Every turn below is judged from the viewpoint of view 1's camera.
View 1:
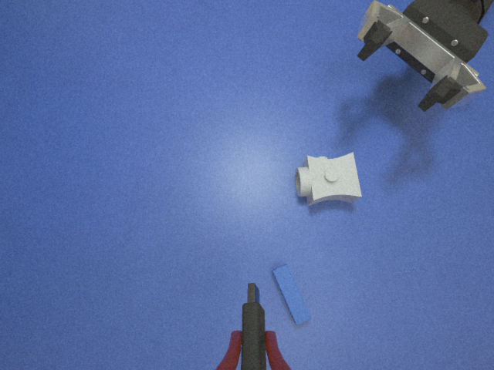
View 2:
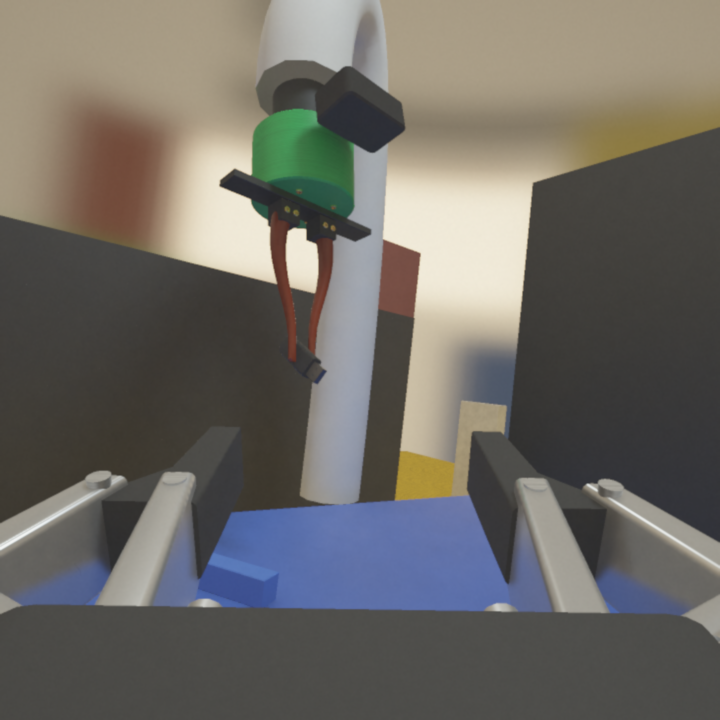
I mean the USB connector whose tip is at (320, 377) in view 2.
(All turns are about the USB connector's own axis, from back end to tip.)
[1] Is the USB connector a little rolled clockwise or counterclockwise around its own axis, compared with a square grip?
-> Counterclockwise
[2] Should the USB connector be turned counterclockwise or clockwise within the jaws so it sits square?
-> Clockwise
